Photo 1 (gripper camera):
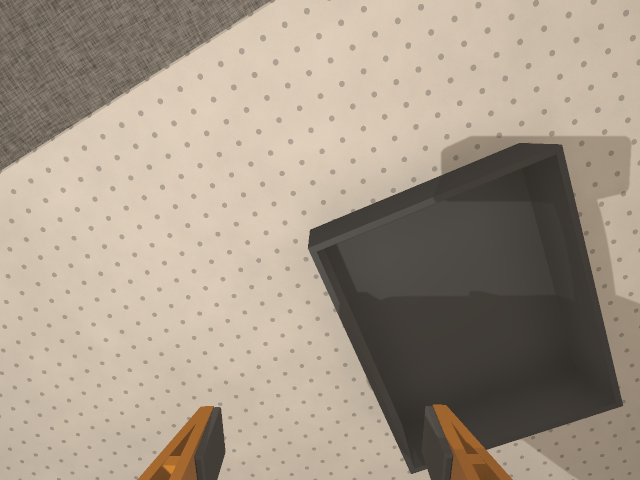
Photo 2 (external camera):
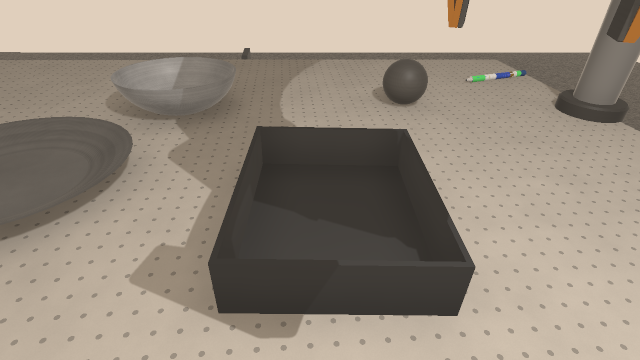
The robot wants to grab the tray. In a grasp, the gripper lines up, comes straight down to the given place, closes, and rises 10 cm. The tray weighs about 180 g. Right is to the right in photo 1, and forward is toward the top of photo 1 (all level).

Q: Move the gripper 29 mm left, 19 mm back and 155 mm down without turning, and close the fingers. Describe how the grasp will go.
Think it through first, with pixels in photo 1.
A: Open fingertips: (241, 280) and (320, 280)
Their height above the table: 13 mm
Way in: a finger hits the tray at (325, 287).
Answer: A finger hits the tray on the way in.

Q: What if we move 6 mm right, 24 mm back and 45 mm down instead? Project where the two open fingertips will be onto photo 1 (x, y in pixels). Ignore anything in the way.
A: (269, 391) and (402, 391)
